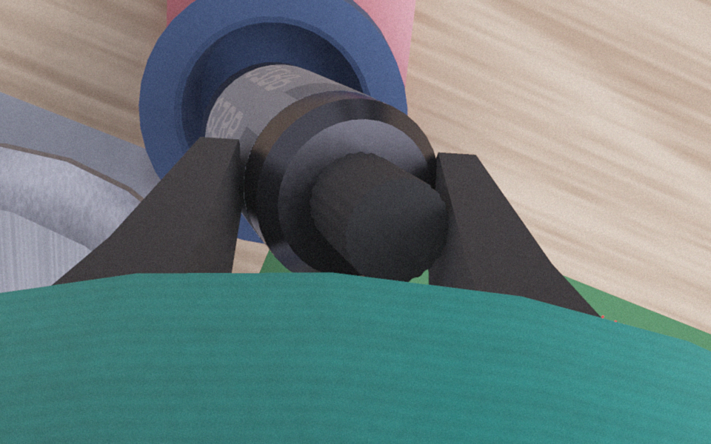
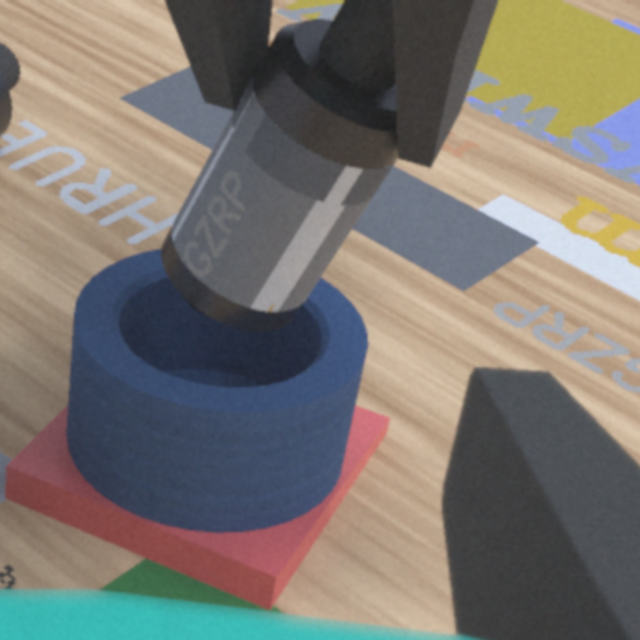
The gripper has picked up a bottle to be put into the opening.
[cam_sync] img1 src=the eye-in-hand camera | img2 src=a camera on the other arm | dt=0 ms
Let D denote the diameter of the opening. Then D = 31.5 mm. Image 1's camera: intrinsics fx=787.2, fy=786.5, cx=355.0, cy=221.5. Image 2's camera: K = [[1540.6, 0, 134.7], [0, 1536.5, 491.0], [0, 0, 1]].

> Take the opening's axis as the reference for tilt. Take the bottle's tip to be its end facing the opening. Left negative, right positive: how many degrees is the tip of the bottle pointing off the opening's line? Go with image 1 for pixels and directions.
-20°
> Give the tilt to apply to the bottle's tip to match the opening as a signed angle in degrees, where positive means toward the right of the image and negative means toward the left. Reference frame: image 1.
+20°
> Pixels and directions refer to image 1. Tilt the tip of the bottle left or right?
Right
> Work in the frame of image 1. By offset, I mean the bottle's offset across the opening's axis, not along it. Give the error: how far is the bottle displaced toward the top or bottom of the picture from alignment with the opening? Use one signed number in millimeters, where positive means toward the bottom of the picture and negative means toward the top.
+0.8 mm
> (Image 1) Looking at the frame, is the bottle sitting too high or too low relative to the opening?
Too low
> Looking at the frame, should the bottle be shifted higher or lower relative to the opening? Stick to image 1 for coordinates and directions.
Higher
